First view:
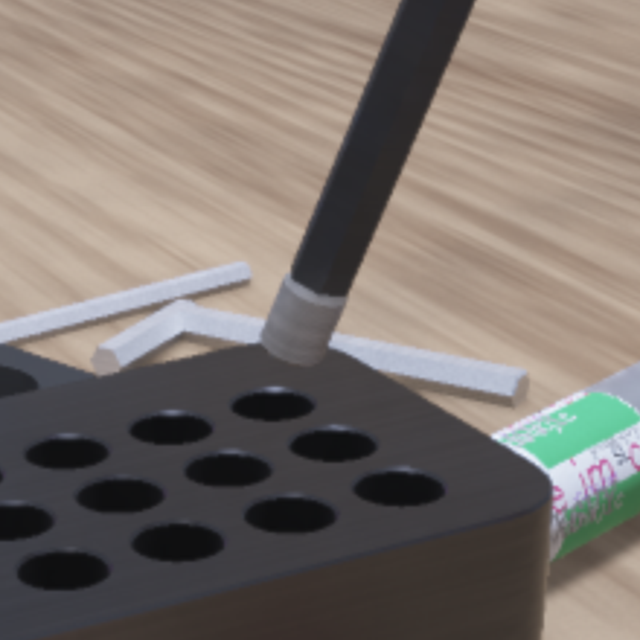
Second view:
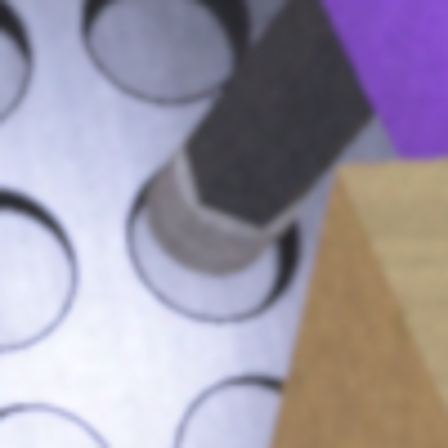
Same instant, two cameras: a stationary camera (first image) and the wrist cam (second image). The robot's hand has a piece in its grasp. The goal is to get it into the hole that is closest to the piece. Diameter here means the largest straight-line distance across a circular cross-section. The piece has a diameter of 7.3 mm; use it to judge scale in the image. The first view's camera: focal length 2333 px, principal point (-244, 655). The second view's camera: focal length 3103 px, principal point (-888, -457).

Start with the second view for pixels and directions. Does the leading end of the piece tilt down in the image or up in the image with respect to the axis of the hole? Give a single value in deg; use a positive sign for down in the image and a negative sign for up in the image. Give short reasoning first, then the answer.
Leading end at (202, 222)
20 mm back along its center line: (295, 104)
If it were straight, that would be at (215, 200)
The difference has a component of 96.7 px up in the image
At about 18.79 px/mm, that's 96.7 / 18.79 = 5.1 mm
Its upper end leans asin(5.1 / 20) = 15° that way, so its leading end points down in the image
Answer: +15
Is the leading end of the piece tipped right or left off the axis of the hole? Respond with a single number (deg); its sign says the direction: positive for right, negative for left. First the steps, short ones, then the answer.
Leading end at (202, 222)
20 mm back along its center line: (295, 104)
If it were straight, that would be at (215, 200)
The difference has a component of 91.1 px right
At about 19.51 px/mm, that's 91.1 / 19.51 = 4.7 mm
Its upper end leans asin(4.7 / 20) = 14° that way, so its leading end points left
Answer: -14
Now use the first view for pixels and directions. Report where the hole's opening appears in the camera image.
(290, 513)
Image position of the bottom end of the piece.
(288, 354)
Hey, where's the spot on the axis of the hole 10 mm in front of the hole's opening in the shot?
(291, 432)
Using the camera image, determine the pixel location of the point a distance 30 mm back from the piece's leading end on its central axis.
(392, 108)
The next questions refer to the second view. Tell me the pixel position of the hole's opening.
(213, 237)
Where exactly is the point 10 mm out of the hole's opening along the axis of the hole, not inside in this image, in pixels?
(219, 229)
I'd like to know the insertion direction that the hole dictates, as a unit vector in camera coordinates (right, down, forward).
[0.29, 0.26, 0.92]
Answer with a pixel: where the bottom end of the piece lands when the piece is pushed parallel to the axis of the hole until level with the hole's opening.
(193, 239)
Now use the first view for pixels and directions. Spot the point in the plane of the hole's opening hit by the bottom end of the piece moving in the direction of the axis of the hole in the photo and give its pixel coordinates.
(284, 508)
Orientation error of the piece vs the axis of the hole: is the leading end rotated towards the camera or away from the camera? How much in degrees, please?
Away, 7 degrees
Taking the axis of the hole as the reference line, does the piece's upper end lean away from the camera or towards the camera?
Towards
